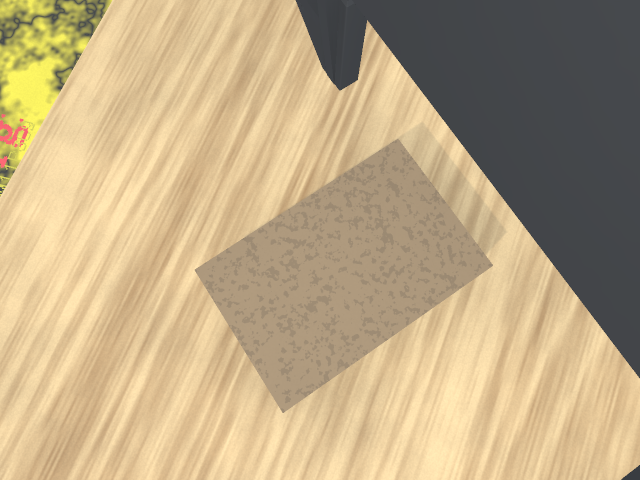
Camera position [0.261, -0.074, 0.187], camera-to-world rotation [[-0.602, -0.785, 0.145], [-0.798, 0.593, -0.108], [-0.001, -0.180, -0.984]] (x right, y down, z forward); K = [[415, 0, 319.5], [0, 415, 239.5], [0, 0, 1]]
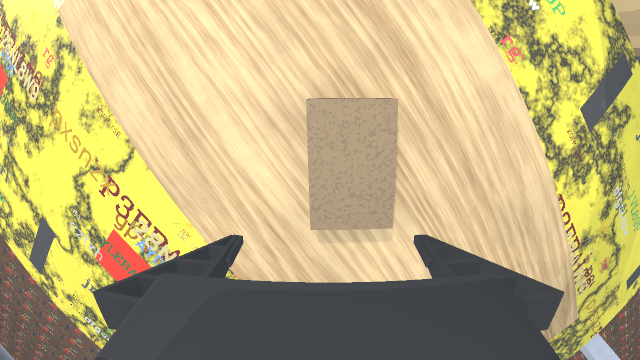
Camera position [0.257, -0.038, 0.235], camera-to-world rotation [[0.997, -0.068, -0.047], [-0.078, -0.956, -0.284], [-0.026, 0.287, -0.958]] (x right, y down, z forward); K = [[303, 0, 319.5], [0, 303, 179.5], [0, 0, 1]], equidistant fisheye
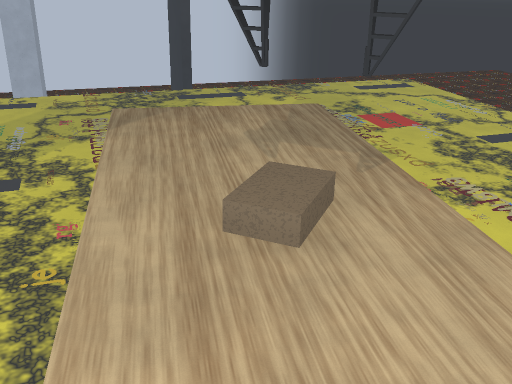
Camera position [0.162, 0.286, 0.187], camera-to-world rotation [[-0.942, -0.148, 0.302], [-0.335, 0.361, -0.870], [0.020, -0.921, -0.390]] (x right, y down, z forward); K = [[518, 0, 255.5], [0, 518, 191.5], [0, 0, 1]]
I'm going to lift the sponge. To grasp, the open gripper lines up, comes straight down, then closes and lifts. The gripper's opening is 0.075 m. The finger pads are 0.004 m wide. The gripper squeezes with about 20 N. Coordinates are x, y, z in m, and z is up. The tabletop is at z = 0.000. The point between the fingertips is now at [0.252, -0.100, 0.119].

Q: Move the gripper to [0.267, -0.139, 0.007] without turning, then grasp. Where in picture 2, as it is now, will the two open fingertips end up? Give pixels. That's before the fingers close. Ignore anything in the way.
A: [303, 216] and [394, 215]

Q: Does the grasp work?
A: Yes.

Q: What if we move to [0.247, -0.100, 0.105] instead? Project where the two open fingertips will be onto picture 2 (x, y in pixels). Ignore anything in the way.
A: [241, 225] and [396, 226]

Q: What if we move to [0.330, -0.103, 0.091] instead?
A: [404, 209] and [521, 205]

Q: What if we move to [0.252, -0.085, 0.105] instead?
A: [246, 195] and [406, 195]

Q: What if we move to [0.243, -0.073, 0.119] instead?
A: [213, 181] and [394, 180]
